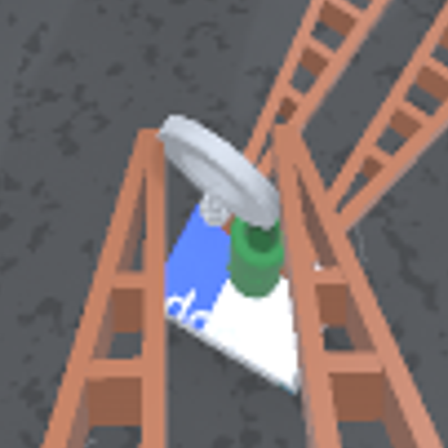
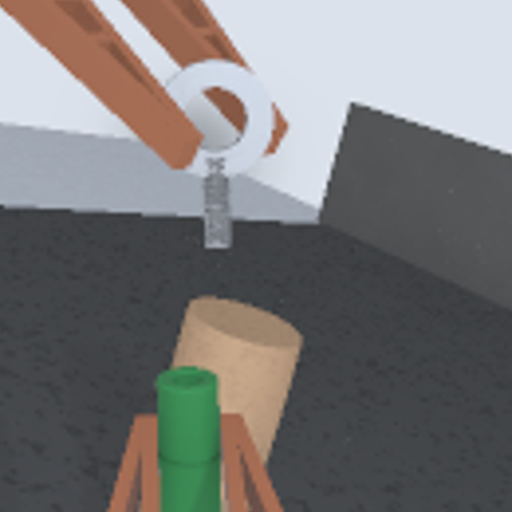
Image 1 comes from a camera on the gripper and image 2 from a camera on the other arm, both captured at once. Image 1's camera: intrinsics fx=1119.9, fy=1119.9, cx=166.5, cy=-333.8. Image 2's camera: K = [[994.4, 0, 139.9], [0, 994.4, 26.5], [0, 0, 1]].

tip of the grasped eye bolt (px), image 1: (215, 211)
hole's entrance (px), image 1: (261, 233)
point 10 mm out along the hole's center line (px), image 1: (264, 216)
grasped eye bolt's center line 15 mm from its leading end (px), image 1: (217, 180)
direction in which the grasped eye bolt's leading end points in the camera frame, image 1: [0.01, 0.63, 0.77]
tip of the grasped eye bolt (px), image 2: (217, 245)
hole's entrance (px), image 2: (187, 377)
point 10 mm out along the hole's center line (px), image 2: (186, 307)
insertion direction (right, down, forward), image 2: [0.02, 1.00, 0.04]
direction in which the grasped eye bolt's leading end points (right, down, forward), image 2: [0.03, 1.00, 0.05]
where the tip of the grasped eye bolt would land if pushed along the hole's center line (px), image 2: (220, 363)
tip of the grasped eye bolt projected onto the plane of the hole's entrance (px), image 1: (213, 242)
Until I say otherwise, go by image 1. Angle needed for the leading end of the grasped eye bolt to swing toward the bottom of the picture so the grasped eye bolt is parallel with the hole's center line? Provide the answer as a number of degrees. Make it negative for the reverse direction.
0
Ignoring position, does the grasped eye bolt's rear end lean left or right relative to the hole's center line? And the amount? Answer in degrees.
0°
